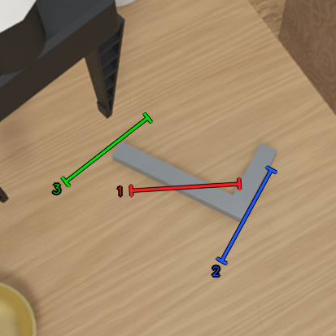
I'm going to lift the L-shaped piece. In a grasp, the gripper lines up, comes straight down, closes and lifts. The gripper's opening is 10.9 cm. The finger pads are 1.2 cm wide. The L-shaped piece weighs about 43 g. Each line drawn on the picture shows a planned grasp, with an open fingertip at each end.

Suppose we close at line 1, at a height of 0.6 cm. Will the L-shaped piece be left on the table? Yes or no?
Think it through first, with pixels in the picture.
Open fingertips: (131, 190) and (239, 183)
Way in: a finger hits the L-shaped piece at (240, 182).
Answer: Yes
